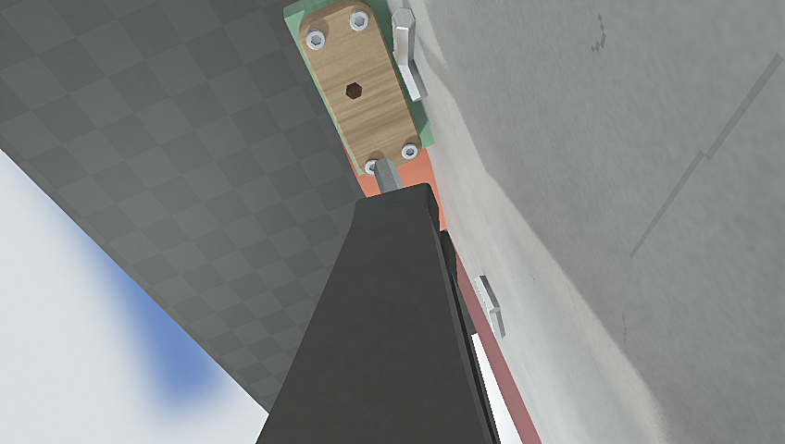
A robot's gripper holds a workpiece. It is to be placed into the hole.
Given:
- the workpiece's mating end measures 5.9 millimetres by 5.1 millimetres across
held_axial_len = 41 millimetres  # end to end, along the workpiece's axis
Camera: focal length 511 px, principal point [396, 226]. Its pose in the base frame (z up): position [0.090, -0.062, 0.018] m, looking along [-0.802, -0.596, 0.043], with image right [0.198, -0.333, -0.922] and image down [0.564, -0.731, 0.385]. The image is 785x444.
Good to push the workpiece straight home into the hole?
Not yet. Shift the workpiece 2.5 mm toward the viewer. Then push it straight in.
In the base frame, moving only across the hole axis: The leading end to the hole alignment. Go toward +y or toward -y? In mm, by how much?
2.5 mm +y
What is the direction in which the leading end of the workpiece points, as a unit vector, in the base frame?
[-1.00, 0.00, 0.00]
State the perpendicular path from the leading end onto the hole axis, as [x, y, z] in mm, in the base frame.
[0.0, 2.5, 0.1]
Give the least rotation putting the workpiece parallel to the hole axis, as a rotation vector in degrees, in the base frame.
[0, 0, 0]
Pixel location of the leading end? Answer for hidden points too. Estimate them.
[383, 166]
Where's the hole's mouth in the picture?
[354, 91]
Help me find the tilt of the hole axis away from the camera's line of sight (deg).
21
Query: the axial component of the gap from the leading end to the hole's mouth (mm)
50.3
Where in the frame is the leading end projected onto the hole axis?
[379, 159]
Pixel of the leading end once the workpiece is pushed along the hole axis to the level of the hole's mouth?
[357, 97]
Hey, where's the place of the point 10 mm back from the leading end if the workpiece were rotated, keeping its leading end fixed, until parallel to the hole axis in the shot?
[390, 185]
